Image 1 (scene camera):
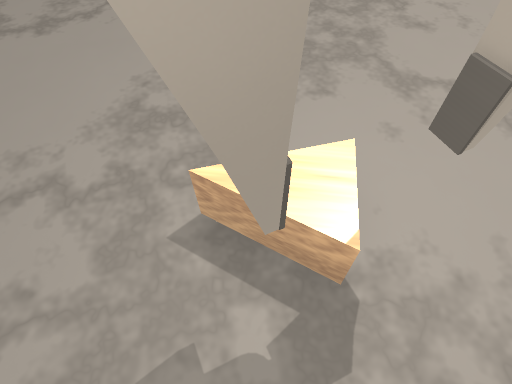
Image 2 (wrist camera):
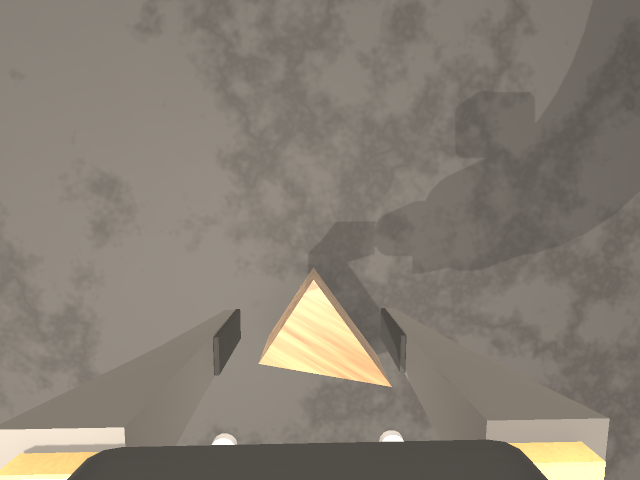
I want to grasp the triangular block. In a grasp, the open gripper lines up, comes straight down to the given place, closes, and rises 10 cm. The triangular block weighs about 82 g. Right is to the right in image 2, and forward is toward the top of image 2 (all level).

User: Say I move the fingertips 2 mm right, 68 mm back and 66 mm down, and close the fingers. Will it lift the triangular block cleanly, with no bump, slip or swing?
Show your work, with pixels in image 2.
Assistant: Open fingertips: (267, 373) and (361, 371)
Their height above the table: 15 mm
Way in: a finger hits the triangular block at (379, 384).
Answer: No.

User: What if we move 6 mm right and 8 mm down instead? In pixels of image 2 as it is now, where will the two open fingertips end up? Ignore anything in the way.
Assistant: (254, 317) and (386, 316)

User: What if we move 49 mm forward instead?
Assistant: (238, 233) and (382, 233)
